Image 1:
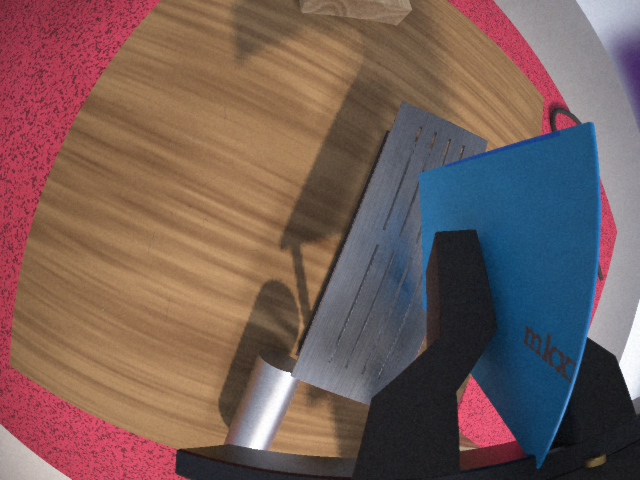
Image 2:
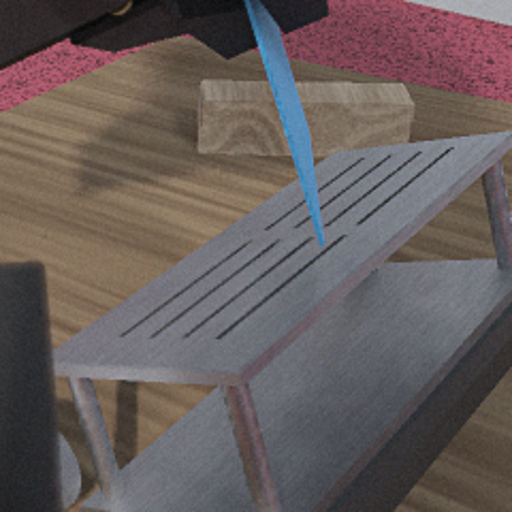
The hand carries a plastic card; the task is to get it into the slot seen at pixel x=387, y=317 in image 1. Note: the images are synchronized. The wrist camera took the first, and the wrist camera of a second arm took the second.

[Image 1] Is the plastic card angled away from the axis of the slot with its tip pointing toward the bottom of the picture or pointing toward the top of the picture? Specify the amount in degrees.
13.6° up
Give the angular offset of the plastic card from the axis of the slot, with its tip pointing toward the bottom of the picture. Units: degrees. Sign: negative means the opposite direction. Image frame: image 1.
-13.6
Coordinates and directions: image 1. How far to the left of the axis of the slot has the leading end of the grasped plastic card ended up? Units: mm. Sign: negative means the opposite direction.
-12.6
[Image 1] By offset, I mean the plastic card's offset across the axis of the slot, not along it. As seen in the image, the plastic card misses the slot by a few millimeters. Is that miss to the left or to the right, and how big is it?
To the right, 12.6 mm
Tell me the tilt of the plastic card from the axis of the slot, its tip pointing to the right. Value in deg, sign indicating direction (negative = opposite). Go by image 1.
1.5
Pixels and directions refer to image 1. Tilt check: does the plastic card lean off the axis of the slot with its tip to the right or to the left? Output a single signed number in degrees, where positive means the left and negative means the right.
-1.5
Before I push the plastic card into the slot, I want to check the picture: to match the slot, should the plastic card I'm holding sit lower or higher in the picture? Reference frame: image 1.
lower
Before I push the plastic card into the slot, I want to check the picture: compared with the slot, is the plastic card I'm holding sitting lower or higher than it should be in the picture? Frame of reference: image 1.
higher
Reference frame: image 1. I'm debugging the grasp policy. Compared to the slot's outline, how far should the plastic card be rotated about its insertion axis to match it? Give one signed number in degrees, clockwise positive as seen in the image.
26.5°
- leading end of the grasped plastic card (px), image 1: (422, 242)
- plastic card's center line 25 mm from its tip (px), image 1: (444, 254)
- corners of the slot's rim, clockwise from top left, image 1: (408, 259), (411, 260), (364, 372), (361, 371)
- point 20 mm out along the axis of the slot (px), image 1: (397, 325)
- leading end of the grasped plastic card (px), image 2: (314, 184)
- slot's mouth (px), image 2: (252, 284)
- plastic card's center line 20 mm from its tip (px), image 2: (291, 107)
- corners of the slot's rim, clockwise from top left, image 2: (183, 336), (307, 238), (312, 238), (188, 336)
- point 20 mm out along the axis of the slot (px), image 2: (229, 194)
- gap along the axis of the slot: 10.4 mm
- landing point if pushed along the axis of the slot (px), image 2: (324, 227)
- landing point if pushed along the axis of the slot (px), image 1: (415, 245)
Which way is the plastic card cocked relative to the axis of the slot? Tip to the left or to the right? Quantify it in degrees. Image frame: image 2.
3.6° right
